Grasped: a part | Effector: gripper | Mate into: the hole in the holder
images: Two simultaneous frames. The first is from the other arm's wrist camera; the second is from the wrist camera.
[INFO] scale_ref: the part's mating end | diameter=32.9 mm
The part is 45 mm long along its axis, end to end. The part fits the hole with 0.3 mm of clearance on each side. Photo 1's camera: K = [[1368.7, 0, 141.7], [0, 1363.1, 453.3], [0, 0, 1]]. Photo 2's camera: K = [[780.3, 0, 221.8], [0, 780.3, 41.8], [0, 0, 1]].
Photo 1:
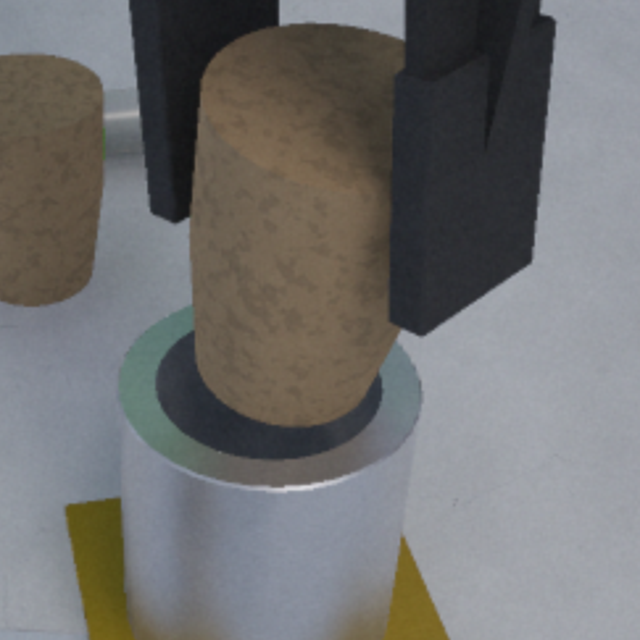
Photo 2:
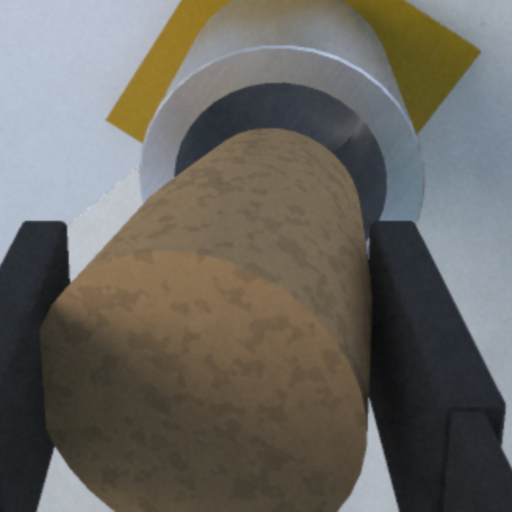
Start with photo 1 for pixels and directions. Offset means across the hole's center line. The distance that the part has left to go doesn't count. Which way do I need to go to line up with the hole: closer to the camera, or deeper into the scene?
Closer to the camera.

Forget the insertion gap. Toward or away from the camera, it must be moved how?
Toward the camera

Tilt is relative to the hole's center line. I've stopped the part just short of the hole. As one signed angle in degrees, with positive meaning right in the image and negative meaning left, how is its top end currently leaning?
7°

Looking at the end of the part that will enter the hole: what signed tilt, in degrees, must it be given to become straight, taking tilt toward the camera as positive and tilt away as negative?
6°

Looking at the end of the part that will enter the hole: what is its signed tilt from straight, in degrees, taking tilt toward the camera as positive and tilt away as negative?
-6°

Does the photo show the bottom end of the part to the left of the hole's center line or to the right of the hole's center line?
right
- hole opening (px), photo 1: [268, 382]
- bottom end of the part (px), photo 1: [283, 360]
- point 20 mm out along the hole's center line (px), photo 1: [274, 272]
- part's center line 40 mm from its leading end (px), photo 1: [334, 138]
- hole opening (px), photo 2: [279, 183]
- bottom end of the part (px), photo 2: [275, 207]
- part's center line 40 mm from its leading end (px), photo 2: [205, 374]
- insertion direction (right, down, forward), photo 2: [0.10, -0.25, 0.96]
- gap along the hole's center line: 2.9 mm
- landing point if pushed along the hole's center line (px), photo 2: [276, 198]
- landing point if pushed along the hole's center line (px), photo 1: [282, 375]

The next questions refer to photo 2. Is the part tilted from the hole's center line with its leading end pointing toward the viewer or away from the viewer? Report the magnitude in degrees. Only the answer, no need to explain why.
toward, 1°
